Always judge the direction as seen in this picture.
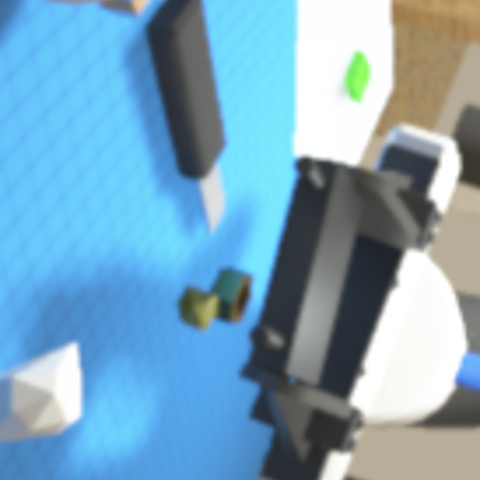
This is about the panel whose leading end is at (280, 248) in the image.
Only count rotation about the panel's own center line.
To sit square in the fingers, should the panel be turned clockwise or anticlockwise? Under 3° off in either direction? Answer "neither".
Clockwise
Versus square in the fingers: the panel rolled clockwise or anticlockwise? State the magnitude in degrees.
Anticlockwise, 7°
